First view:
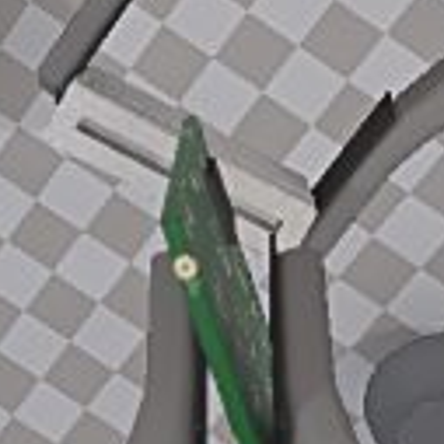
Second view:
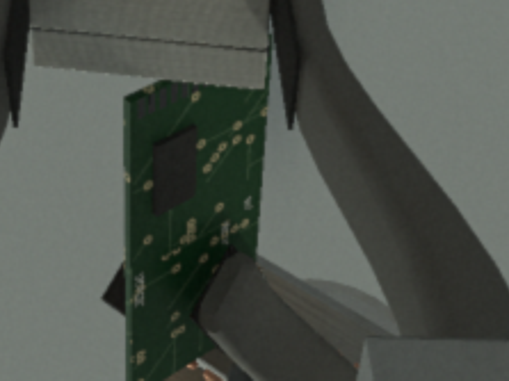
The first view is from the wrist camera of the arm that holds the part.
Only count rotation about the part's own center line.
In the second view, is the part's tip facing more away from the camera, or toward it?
toward
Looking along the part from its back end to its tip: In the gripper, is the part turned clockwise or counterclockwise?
counterclockwise
